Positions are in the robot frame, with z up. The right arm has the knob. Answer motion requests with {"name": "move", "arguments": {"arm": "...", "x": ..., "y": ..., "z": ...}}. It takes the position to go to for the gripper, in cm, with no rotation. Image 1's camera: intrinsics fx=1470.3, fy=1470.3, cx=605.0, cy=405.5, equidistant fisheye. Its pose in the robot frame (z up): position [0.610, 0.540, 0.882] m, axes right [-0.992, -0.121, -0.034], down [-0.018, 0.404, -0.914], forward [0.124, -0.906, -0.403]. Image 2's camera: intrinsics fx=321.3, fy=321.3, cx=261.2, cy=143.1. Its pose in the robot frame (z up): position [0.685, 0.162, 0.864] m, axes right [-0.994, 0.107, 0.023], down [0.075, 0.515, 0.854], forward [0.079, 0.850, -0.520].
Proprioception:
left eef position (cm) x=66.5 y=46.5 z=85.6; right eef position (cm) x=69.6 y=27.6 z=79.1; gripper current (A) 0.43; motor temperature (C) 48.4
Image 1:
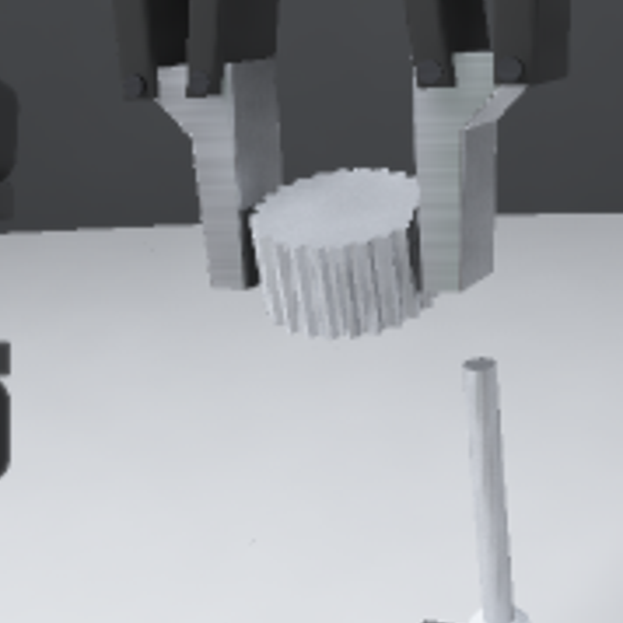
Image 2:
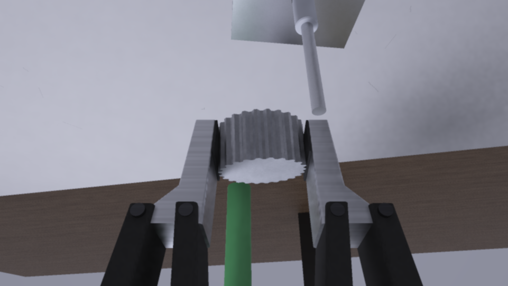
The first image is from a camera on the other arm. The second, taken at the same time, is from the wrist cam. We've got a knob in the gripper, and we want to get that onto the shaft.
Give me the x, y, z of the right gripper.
x=69.6 y=27.6 z=79.1
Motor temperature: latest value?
48.4 C
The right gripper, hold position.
{"name": "move", "arguments": {"arm": "right", "x": 69.6, "y": 27.6, "z": 79.1}}
